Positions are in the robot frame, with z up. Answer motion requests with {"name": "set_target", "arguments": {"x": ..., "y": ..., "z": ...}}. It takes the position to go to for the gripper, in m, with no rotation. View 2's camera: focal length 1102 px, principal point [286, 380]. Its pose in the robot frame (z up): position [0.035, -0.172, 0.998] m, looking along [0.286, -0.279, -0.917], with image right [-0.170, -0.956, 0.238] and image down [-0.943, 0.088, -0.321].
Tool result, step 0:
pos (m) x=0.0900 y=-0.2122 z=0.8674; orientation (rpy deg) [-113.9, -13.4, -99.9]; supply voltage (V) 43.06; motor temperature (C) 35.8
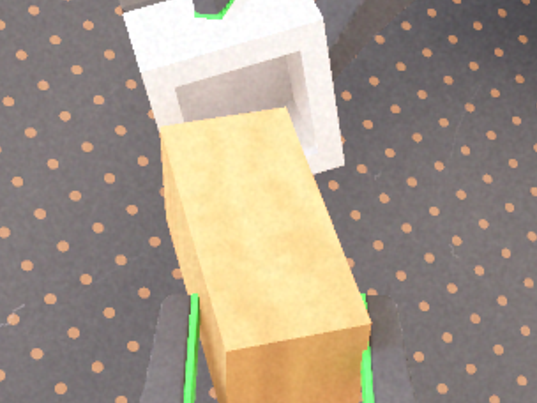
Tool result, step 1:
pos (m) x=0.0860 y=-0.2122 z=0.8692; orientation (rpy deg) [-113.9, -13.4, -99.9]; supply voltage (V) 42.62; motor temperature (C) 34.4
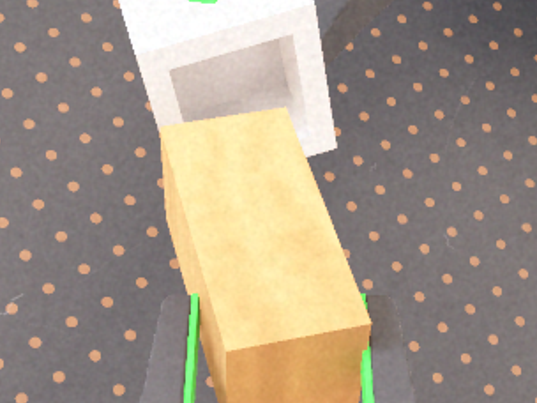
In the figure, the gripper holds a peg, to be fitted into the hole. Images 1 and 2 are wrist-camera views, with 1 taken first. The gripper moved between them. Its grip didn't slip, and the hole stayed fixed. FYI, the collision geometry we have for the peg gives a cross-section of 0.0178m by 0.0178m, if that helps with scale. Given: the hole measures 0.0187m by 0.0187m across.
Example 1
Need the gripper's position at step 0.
x=0.0900 y=-0.2122 z=0.8674
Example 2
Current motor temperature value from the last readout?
34.4 C
